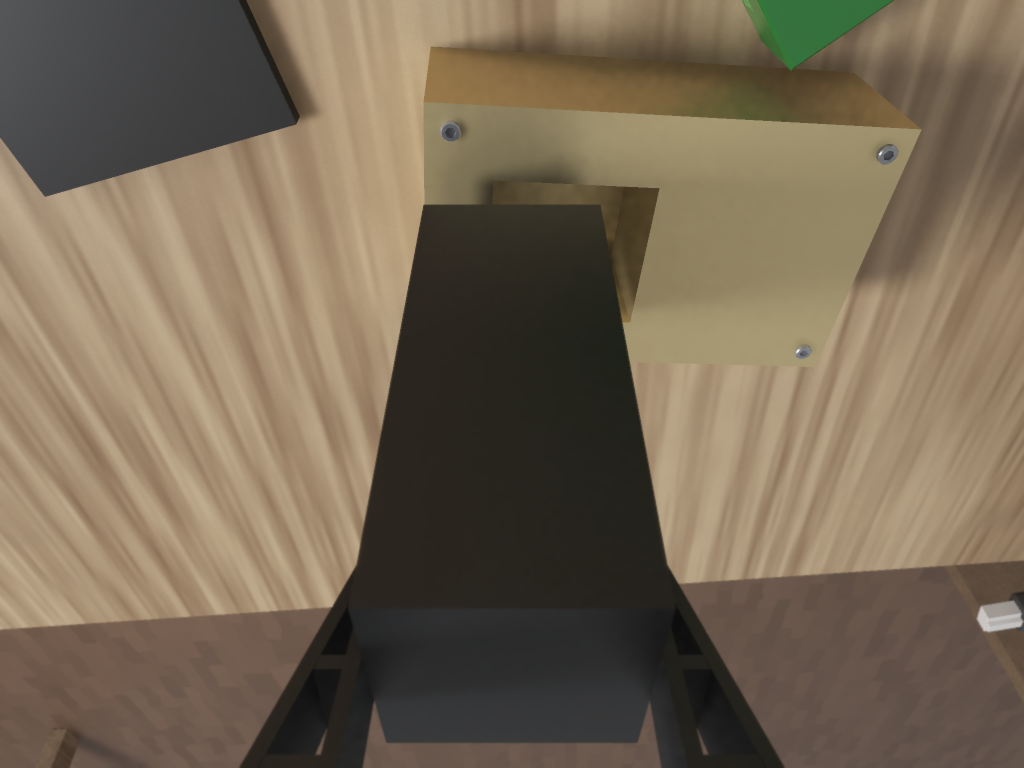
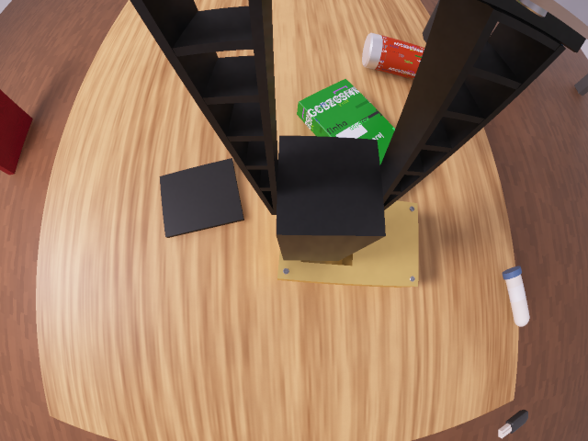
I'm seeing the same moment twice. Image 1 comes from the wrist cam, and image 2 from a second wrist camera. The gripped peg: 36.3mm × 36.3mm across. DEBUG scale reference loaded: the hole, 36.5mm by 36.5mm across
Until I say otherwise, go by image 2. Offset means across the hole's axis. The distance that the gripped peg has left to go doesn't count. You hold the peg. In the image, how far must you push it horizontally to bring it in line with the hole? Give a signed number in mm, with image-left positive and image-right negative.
-13 mm

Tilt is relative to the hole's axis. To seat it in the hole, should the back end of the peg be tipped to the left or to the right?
right

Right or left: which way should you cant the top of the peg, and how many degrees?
Right, 3 degrees

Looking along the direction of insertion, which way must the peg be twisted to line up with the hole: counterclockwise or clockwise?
clockwise

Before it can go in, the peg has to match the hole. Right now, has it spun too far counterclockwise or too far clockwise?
counterclockwise

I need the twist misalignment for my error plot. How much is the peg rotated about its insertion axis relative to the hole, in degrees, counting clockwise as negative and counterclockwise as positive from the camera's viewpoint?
4°

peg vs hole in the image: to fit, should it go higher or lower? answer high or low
low

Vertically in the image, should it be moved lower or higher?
Lower

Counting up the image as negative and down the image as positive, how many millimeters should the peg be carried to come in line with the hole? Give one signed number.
+1 mm
